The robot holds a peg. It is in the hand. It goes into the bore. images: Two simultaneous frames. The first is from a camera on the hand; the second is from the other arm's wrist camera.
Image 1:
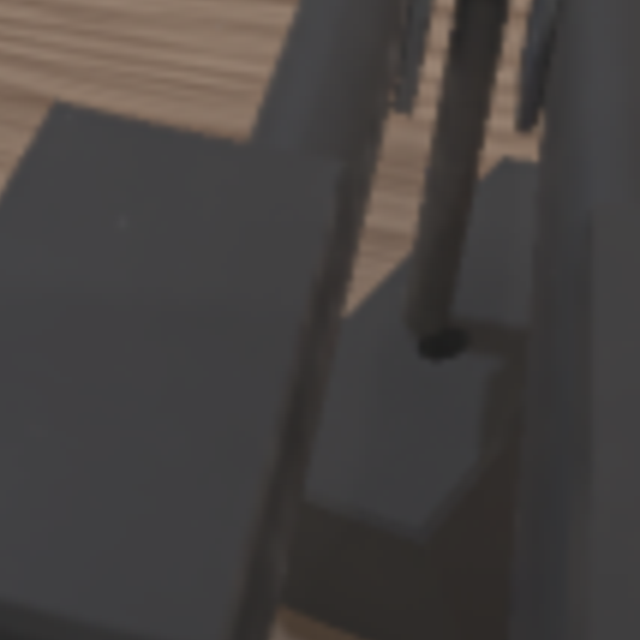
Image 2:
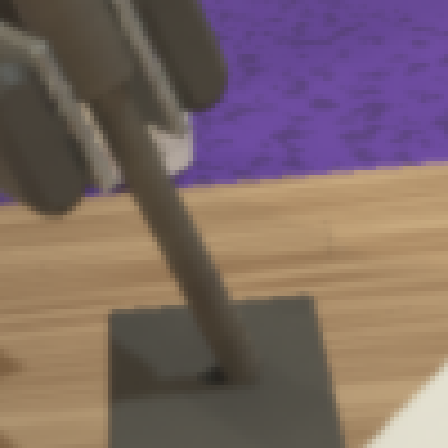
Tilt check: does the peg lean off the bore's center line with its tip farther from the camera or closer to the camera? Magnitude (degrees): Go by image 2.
10 degrees farther
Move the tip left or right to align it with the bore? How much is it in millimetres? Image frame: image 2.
3.6 mm left
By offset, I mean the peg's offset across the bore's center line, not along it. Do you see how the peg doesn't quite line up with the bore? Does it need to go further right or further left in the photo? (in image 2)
It needs to go further left.
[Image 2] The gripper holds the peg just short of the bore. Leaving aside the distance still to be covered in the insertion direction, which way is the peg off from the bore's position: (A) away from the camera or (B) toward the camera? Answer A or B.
B
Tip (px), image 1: (425, 318)
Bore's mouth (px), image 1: (443, 343)
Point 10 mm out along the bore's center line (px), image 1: (422, 276)
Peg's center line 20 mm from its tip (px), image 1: (449, 185)
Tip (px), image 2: (244, 371)
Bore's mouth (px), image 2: (218, 375)
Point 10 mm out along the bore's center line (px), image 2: (212, 307)
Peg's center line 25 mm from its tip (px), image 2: (170, 224)
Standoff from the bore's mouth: 1.2 mm
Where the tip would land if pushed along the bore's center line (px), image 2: (245, 379)
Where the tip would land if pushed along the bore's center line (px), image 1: (427, 325)
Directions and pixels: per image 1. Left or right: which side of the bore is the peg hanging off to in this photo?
left
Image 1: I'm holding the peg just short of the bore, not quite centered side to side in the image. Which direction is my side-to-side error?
Leftward.
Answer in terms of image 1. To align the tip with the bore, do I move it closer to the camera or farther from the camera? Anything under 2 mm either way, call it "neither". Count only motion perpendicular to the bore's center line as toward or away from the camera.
Closer
